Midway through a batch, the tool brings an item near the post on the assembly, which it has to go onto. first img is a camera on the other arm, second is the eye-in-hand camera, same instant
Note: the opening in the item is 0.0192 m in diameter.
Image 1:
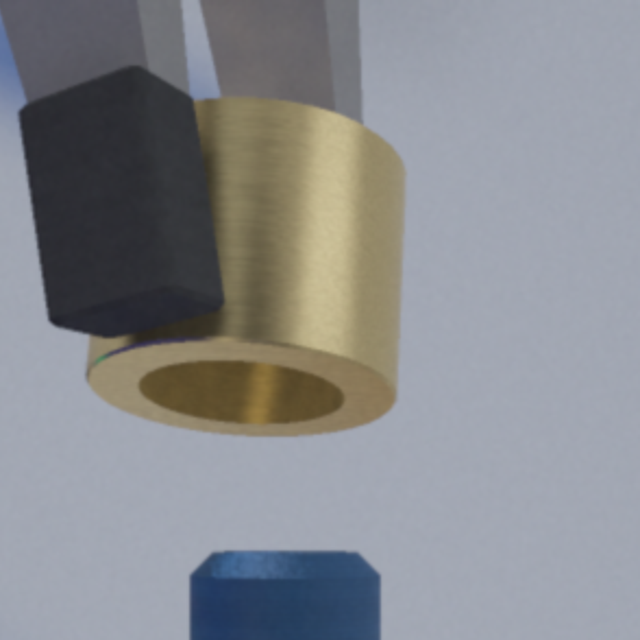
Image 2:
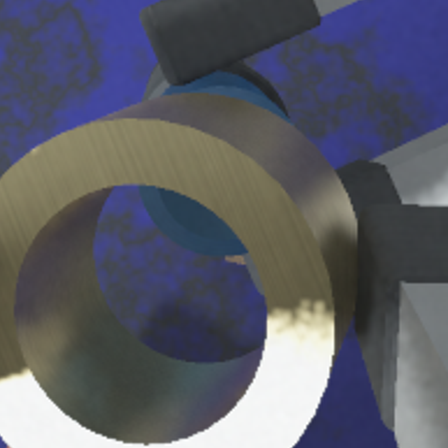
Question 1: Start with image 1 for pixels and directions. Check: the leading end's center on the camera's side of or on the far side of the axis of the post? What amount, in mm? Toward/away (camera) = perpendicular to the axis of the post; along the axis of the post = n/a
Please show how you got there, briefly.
Leading end at [241, 394], post at [285, 551]
Gap along the axis ≈ 14.4 mm
Pushed straight on, it lands at [241, 550]
Its miss has a component of 1.2 px away from the camera
Scale that way ≈ 0.26 px/mm
Offset = 1.2 / 0.26 = 4.6 mm
Final answer: 4.6 mm to the far side
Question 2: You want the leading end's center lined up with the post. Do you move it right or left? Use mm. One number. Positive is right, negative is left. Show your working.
Leading end at [241, 394], post at [285, 551]
Gap along the axis ≈ 14.4 mm
Pushed straight on, it lands at [241, 550]
Its miss has a component of 43.4 px left
Scale that way ≈ 10.97 px/mm
Offset = 43.4 / 10.97 = 4.0 mm
Final answer: 4.0
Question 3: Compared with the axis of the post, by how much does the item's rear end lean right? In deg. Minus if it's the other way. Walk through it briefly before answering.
Leading end at [241, 394]
20 mm back along its center line: [255, 194]
If it were straight, that would be at [241, 178]
The difference has a component of 12.9 px right
At about 10.6 px/mm, that's 12.9 / 10.6 = 1.2 mm
Its rear end leans asin(1.2 / 20) = 3° that way, so its leading end points left
Final answer: 3
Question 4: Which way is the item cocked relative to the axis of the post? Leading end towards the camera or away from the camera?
towards
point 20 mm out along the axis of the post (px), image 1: [285, 327]
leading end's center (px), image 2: [198, 255]
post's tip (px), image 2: [222, 173]
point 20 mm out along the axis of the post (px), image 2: [230, 201]
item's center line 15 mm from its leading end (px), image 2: [159, 293]
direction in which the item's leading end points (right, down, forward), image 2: [0.22, -0.01, 0.97]
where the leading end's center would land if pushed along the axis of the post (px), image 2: [196, 229]
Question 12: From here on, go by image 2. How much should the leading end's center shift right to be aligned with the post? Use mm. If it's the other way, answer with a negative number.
2.6
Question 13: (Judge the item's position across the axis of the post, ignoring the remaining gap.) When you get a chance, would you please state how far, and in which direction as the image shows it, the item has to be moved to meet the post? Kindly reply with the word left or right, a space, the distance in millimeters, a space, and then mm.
right 2.6 mm
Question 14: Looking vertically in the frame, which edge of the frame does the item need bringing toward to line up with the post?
The top edge
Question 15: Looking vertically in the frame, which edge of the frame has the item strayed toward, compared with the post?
The bottom edge
